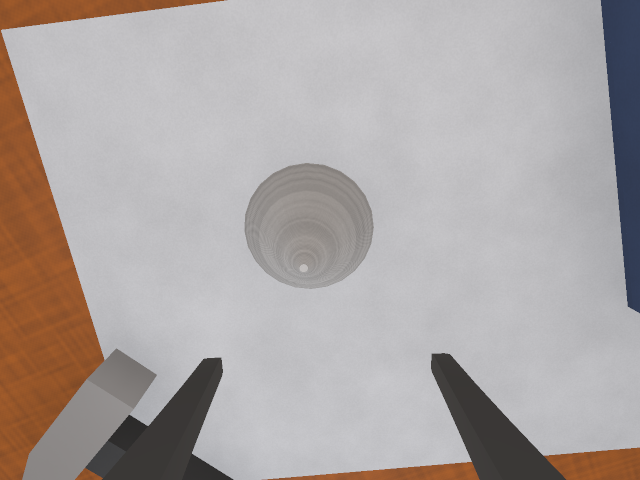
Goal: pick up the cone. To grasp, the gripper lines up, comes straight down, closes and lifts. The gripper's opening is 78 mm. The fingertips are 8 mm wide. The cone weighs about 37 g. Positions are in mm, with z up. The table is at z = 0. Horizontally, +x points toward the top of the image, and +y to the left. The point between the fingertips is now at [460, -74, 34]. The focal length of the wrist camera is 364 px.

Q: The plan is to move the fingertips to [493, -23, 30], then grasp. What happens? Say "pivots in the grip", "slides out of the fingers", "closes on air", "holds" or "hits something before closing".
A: hits something before closing
